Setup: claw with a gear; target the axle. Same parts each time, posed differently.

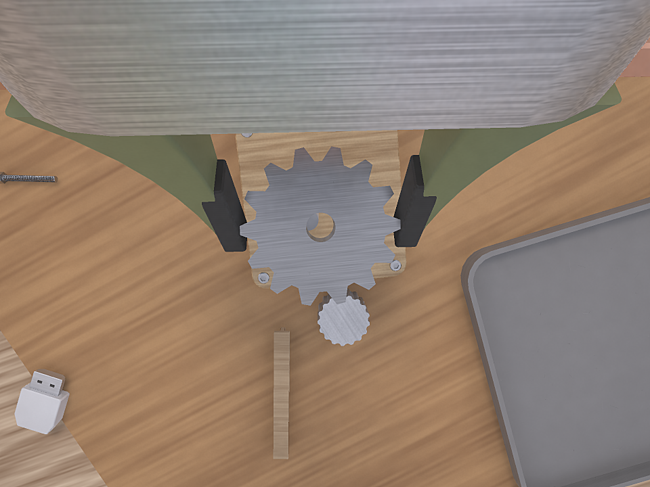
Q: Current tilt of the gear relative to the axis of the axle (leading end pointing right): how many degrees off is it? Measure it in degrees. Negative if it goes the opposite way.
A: -1
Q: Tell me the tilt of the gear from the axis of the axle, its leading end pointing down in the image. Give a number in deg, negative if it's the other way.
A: 2
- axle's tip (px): (308, 220)

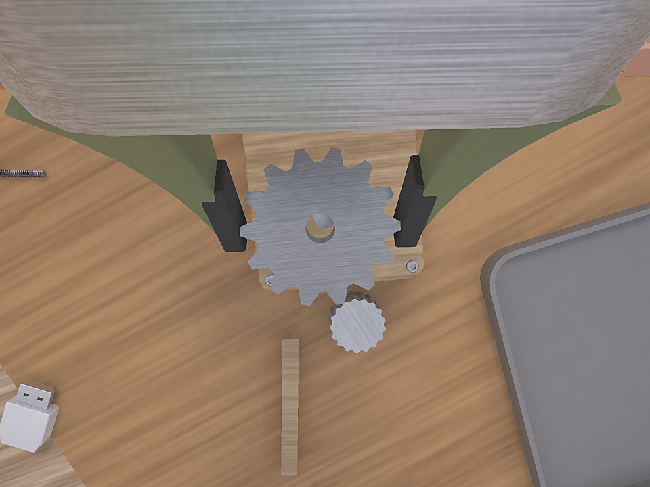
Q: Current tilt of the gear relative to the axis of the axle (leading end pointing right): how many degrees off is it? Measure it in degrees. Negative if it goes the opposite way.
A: 1
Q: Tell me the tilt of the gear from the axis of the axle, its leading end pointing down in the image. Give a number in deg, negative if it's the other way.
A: 0
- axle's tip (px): (325, 216)

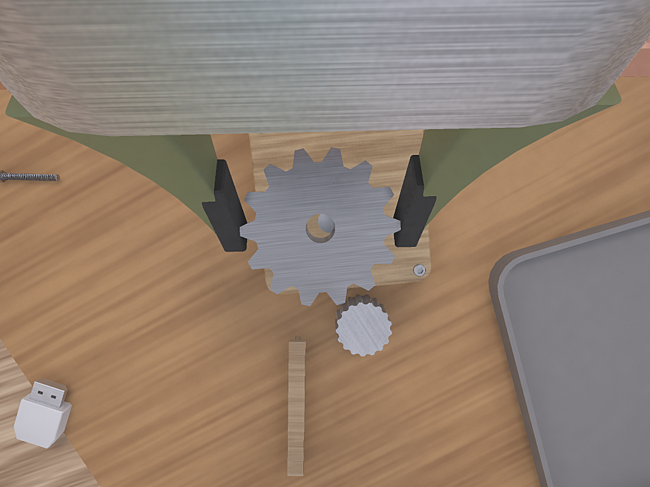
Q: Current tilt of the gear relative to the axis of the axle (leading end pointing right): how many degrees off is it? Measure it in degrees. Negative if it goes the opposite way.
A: -1
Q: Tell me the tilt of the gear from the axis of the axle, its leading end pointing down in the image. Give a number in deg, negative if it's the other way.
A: 0
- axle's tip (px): (329, 221)

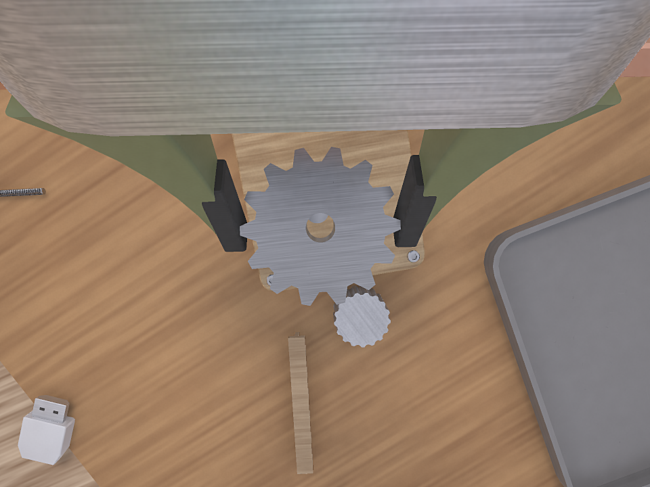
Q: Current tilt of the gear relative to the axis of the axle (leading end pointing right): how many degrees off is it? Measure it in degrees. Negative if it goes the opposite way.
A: 0
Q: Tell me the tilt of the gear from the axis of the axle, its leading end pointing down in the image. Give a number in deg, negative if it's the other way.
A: 1
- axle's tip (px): (317, 211)

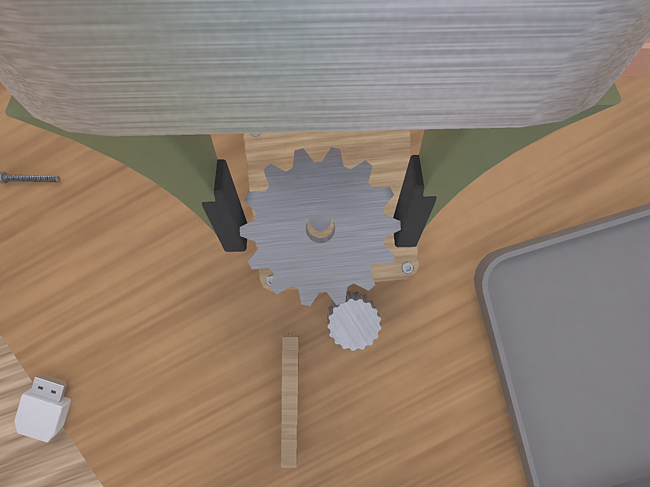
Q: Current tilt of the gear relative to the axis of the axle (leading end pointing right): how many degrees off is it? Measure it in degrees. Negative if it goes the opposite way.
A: 0
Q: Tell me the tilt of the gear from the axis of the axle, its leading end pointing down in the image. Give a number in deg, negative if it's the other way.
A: 0
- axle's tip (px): (320, 220)

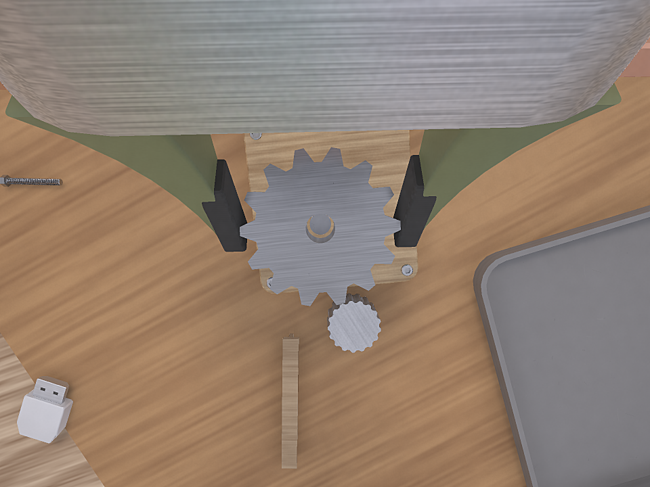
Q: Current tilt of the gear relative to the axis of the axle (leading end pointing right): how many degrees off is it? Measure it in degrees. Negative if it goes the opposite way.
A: 0
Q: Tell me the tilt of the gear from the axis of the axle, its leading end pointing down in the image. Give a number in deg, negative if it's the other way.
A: 0
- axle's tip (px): (320, 224)

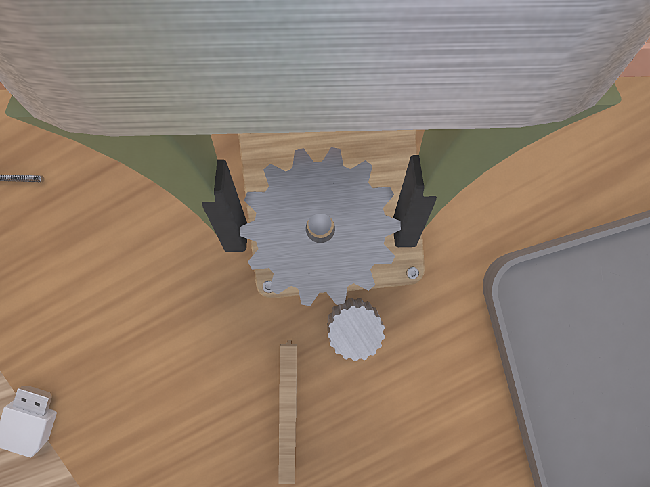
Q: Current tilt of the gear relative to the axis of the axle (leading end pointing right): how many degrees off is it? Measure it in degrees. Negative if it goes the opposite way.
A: 0
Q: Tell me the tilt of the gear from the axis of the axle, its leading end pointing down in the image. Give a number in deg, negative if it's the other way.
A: 0
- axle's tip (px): (319, 223)

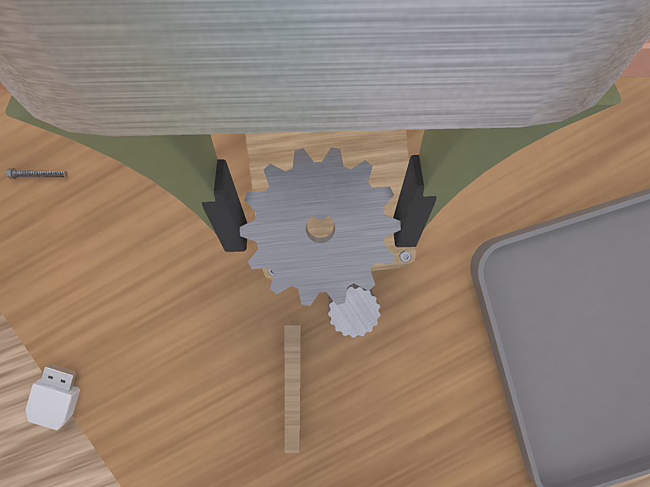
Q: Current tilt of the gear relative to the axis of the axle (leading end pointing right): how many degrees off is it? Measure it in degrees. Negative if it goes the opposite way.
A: 0
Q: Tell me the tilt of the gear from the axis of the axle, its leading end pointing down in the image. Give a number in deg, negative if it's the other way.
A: 0
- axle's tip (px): (319, 209)
